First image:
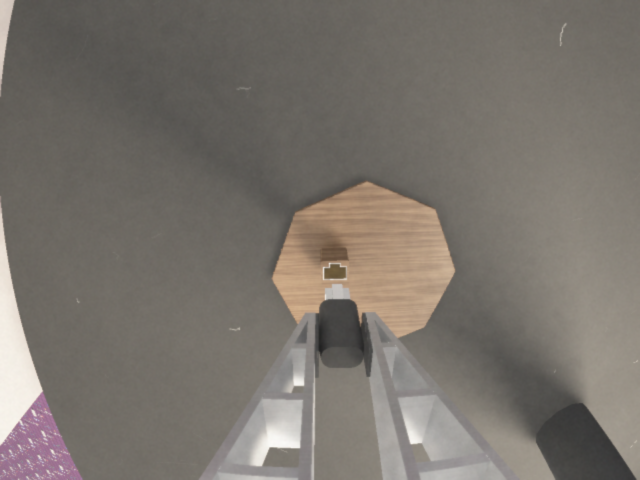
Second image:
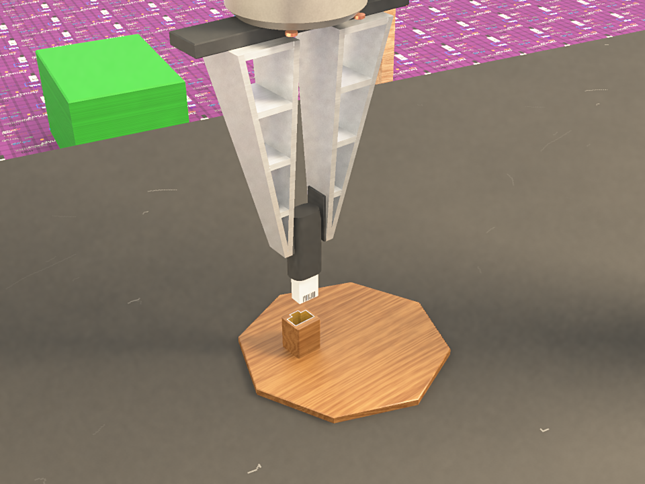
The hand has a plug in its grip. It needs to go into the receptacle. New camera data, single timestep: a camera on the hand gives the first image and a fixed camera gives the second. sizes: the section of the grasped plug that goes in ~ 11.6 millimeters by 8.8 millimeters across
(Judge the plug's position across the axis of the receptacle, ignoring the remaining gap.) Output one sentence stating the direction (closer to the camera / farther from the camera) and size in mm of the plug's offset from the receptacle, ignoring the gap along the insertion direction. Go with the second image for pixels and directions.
The plug is 3 mm closer to the camera.

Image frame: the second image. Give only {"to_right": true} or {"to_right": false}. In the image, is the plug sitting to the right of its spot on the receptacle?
{"to_right": true}

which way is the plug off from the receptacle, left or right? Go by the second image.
right

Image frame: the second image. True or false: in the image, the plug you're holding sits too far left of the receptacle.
False
